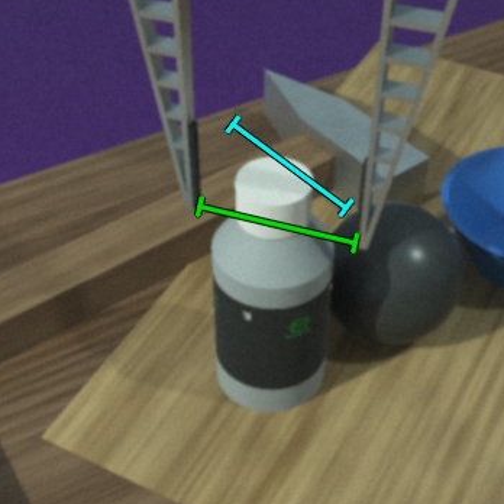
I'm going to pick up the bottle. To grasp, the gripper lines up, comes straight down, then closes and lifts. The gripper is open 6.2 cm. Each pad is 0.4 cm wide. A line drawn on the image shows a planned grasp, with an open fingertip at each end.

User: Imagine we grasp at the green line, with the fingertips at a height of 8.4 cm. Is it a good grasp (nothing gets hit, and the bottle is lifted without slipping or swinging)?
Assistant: Yes
